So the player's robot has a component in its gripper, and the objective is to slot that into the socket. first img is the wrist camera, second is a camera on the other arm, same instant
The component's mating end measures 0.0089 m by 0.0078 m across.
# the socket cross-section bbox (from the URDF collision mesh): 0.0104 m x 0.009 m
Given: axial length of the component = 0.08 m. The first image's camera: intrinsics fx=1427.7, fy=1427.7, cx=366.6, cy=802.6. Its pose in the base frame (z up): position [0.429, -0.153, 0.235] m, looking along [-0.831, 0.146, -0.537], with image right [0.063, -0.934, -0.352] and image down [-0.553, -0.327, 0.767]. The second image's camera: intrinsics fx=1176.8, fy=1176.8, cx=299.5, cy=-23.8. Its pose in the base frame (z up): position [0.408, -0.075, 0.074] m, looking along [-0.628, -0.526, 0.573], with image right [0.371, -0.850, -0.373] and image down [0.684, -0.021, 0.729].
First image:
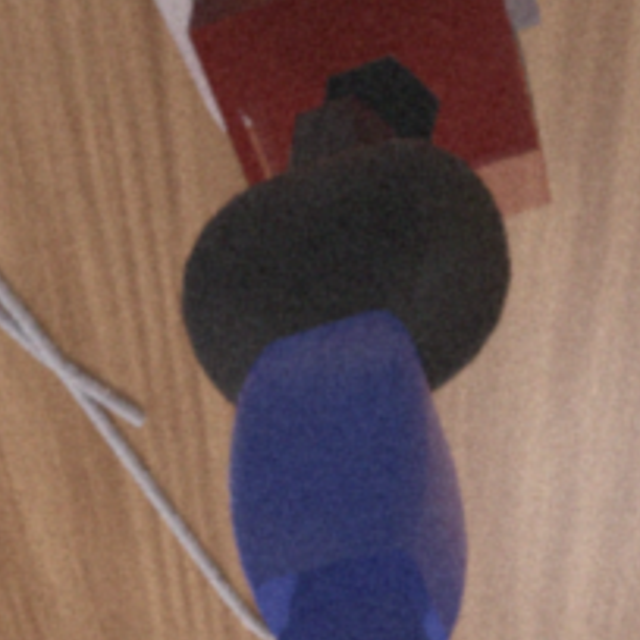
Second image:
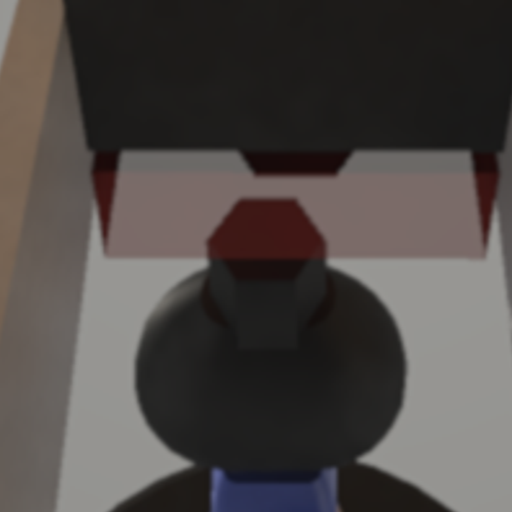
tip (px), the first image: (341, 149)
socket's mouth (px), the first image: (377, 121)
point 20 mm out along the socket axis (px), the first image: (381, 246)
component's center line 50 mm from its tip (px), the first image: (352, 600)
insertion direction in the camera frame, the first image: [-0.01, -0.76, 0.65]
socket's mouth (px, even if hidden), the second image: (295, 126)
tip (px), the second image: (266, 237)
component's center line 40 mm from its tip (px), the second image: (275, 486)
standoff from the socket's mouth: 9.0 mm
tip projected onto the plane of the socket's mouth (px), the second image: (264, 155)
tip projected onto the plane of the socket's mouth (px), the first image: (341, 97)
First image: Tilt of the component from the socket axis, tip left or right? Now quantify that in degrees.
left, 1°
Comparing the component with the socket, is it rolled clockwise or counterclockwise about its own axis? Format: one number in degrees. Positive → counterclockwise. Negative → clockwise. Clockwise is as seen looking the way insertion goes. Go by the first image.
0
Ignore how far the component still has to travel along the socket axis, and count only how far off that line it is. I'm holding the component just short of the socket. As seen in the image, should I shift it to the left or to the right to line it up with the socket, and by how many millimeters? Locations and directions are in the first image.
To the right, 2.9 mm
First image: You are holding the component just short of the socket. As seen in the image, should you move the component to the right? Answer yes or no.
Yes
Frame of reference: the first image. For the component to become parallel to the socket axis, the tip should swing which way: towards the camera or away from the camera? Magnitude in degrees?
away, 1°
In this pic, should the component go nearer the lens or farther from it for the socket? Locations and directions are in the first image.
Farther
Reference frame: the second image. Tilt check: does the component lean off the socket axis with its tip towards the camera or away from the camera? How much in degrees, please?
towards, 2°
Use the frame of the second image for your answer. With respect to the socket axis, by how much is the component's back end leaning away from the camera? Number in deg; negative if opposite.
2
